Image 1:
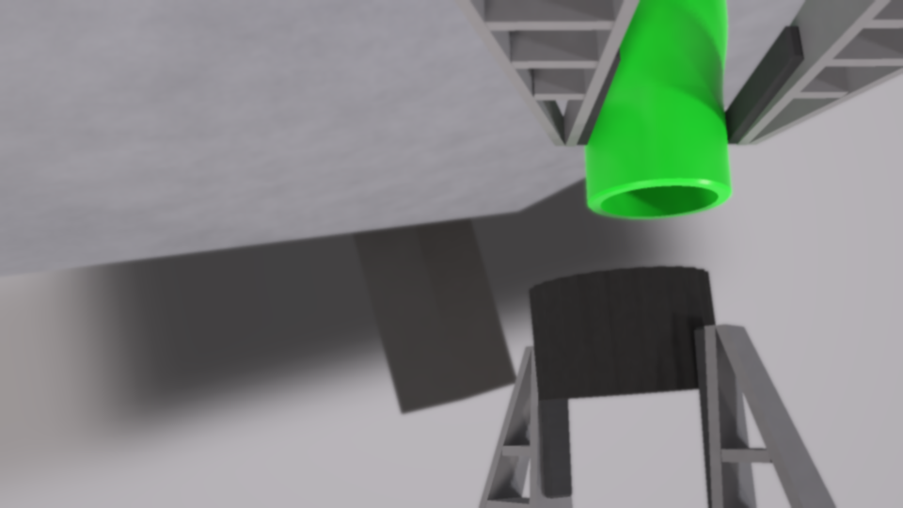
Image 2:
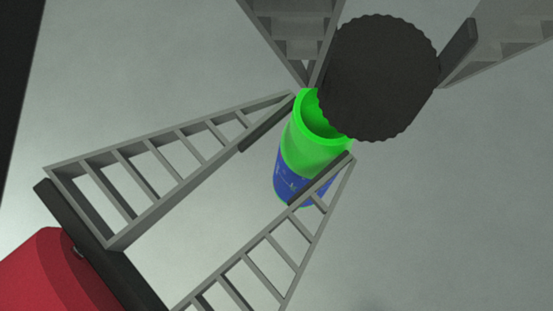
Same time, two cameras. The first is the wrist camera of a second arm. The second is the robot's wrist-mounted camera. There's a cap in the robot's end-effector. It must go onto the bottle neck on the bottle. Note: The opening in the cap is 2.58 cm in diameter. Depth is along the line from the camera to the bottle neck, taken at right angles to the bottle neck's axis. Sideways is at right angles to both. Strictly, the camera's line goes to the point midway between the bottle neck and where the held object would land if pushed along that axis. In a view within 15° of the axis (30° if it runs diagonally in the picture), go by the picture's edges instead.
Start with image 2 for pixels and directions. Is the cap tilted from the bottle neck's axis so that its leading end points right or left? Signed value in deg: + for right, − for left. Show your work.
Leading end at (367, 95)
10 mm back along its center line: (374, 79)
If it were straight, that would be at (375, 80)
The difference has a component of 1.7 px left
At about 3.53 px/mm, that's 1.7 / 3.53 = 0.5 mm
Its back end leans asin(0.5 / 10) = 3° that way, so its leading end points right
So: 3
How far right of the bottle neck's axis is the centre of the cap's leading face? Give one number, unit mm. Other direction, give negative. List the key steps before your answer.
Leading end at (367, 95), bottle neck at (329, 111)
Gap along the axis ≈ 12.7 mm
Pushed straight on, it lands at (358, 111)
Its miss has a component of 25.9 px right
Scale that way ≈ 3.05 px/mm
Offset = 25.9 / 3.05 = 8.5 mm
So: 8.5
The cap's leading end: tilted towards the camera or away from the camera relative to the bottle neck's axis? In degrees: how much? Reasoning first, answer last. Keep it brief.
If it were straight, the cap would be seen about 28° from end-on
It's seen about 30° from end-on
Its back end leans 30 - 28 = 2° away from the camera, so its leading end points towards the camera
So: towards, 2 deg
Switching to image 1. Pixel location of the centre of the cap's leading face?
(616, 283)
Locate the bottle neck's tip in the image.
(658, 202)
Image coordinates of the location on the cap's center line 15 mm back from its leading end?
(626, 368)
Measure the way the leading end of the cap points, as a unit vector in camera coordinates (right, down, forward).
[-0.07, -0.98, 0.20]
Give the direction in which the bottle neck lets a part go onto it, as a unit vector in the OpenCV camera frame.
[-0.01, -0.98, 0.21]
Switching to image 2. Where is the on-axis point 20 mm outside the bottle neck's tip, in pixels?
(341, 84)
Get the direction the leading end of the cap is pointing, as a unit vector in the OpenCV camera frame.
[-0.03, 0.35, 0.94]
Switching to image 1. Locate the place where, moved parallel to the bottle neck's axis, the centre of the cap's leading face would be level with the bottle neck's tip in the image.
(612, 213)
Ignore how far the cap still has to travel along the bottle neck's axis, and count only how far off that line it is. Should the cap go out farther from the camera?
No
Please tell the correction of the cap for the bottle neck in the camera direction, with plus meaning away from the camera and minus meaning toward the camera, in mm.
-5.3 mm
